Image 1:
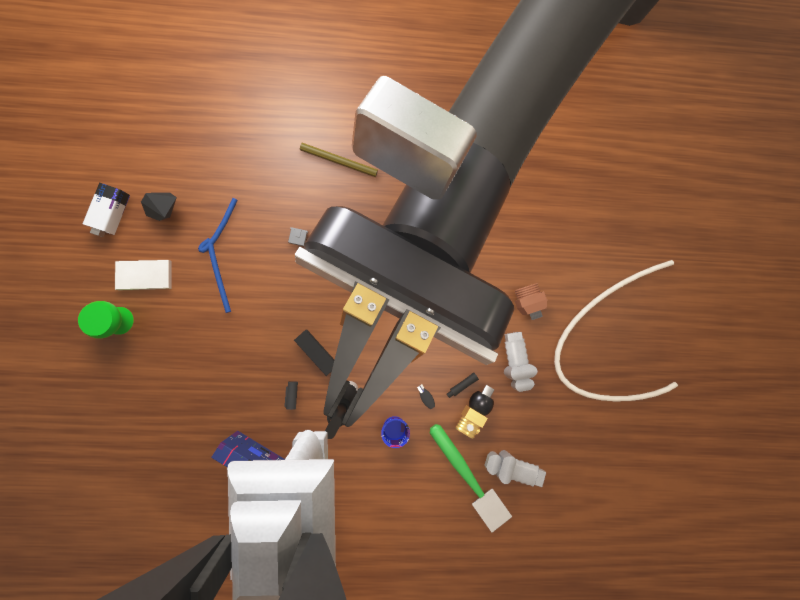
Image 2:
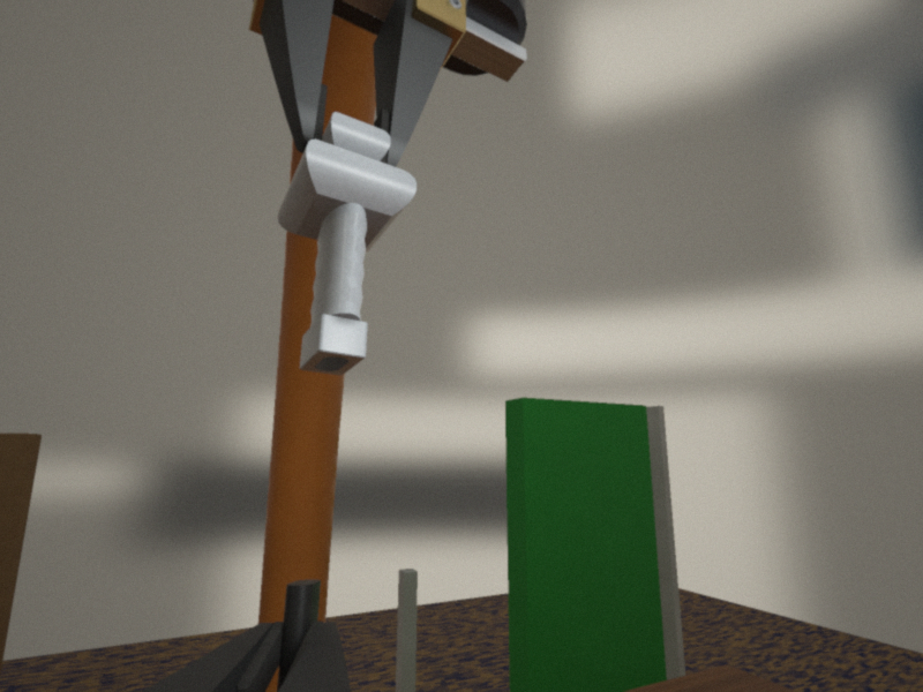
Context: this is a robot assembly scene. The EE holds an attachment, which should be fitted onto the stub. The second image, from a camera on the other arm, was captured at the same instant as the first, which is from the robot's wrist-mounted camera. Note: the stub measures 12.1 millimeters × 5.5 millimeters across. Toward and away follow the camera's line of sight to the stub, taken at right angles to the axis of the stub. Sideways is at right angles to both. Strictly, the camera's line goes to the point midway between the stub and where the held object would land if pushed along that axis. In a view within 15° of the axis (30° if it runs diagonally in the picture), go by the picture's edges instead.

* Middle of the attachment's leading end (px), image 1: (313, 454)
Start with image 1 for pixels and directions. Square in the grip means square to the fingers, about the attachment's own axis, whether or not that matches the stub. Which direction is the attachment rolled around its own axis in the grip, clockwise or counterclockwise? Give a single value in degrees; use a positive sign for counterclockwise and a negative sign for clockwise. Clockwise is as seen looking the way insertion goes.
0
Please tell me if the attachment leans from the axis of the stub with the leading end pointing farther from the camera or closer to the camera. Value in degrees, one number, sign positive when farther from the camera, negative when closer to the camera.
0
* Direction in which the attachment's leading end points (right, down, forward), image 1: [-0.01, -0.03, 1.00]
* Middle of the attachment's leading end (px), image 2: (331, 364)
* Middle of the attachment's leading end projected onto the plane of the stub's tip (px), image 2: (314, 584)
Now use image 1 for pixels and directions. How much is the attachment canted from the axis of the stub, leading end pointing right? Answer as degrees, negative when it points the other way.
0
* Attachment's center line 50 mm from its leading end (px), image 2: (345, 189)
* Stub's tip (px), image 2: (304, 582)
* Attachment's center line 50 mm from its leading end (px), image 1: (279, 525)
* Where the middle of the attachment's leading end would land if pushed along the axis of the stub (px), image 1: (331, 417)
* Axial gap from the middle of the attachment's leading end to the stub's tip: 49 mm
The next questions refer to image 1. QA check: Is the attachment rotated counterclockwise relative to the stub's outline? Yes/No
Yes
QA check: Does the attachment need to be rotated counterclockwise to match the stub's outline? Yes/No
No
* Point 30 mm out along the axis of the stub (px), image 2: (316, 444)
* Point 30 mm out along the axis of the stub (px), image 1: (323, 450)
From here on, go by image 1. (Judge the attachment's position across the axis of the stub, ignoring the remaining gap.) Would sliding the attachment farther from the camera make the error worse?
No
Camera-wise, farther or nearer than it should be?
Nearer
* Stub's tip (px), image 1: (332, 427)
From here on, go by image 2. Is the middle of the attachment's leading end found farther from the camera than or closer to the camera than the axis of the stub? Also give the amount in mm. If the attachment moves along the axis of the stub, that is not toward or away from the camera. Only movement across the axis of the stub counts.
Closer, 5 mm
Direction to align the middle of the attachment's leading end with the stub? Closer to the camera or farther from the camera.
Farther
